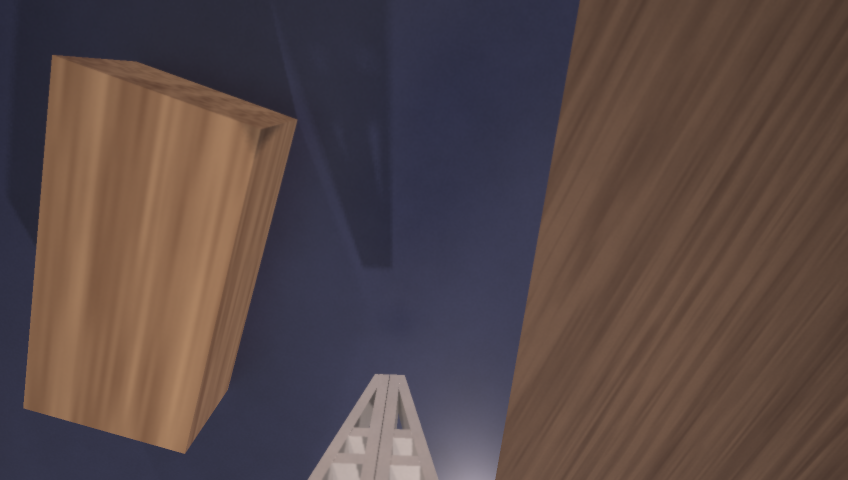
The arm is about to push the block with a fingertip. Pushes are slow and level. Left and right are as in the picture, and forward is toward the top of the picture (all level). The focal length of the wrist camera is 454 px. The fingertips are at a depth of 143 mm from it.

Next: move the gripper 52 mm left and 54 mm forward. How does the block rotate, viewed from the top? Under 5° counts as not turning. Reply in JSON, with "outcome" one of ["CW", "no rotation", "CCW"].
{"outcome": "CCW"}

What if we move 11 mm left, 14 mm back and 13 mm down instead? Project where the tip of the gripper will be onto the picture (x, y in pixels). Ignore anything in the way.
(363, 396)

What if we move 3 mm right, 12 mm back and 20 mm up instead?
(394, 468)

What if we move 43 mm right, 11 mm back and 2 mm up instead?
(526, 420)
